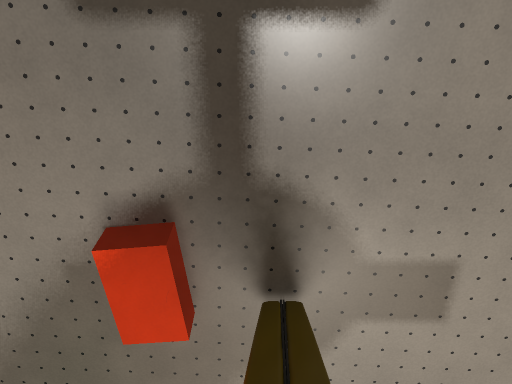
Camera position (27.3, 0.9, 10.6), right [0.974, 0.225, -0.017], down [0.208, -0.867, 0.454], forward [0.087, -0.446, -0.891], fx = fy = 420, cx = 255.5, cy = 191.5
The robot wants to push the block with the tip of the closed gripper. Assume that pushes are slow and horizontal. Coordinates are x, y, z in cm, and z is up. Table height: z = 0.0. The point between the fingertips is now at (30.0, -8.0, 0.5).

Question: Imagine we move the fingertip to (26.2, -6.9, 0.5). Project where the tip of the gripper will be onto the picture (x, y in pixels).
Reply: (165, 256)

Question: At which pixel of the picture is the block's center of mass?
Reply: (148, 284)

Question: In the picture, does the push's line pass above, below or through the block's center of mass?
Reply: Above it

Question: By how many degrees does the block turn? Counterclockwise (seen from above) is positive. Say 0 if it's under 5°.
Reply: 28
